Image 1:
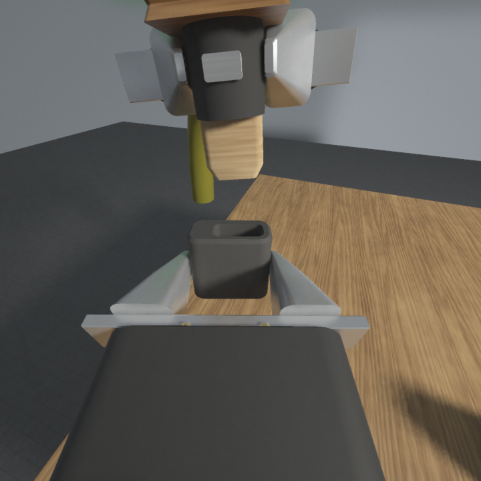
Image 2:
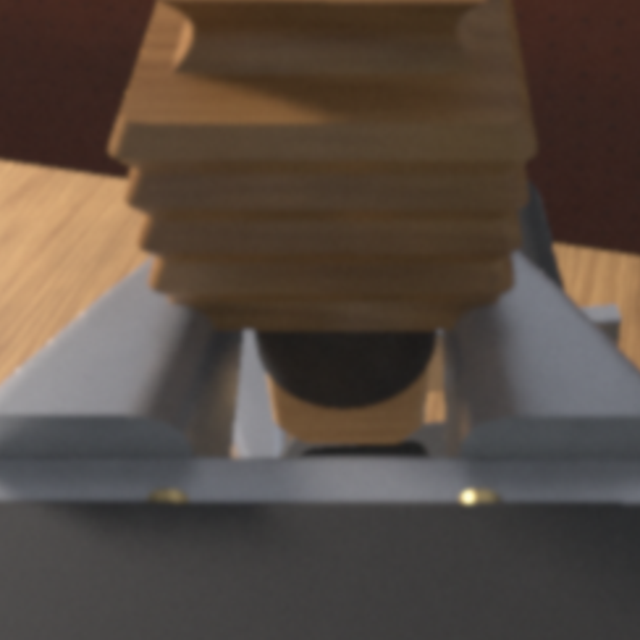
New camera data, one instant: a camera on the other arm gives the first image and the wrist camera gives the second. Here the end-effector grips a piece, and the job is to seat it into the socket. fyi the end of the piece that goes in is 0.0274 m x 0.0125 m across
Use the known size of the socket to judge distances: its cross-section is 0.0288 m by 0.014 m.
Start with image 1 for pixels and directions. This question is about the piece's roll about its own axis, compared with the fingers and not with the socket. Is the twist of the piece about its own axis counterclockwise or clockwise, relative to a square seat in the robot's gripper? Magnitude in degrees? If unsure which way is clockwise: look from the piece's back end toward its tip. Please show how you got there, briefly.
Across its tip, its midline runs from [216, 177] to [256, 174]
Square in the fingers, that would run from [216, 177] to [256, 174]
So it's rolled about 0°
Answer: 0 degrees

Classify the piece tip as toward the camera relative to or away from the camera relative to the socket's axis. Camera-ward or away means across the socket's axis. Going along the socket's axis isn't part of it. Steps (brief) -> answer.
Image 1: tip at [236, 176], socket at [238, 229]
Image 2: tip at [351, 418], socket at [362, 475]
Let g be the gap along the axis, d the offset away from image 1's camera, and s the offset to the right in image 1
s ≈ -0.8 mm
In image 1 it looks 27.4 mm out along the axis: 0.86 g + 0.5 d = 27.4
In image 2 it looks 10.0 mm out along the axis: 0.41 g - 0.9 d + 0.16 s = 10.0
Solving: g = 30.4 mm, d = 2.6 mm
Answer: away

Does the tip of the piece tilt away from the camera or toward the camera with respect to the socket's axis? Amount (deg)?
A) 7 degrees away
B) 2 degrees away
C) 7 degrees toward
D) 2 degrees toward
B

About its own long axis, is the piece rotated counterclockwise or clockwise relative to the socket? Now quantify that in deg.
2 degrees clockwise
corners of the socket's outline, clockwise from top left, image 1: [214, 223], [262, 224], [264, 236], [211, 236]
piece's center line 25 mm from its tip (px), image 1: [231, 121]
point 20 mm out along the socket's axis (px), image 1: [238, 196]
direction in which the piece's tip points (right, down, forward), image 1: [0.08, 0.83, 0.55]
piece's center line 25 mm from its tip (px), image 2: [347, 341]
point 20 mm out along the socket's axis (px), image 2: [352, 431]
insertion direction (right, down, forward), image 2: [0.08, 0.71, 0.70]
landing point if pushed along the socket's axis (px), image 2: [366, 486]
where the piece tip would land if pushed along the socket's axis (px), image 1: [236, 227]

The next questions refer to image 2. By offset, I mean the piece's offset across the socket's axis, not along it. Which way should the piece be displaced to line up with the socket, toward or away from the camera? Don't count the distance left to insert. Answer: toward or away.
away

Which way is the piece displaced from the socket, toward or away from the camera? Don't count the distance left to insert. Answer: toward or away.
toward
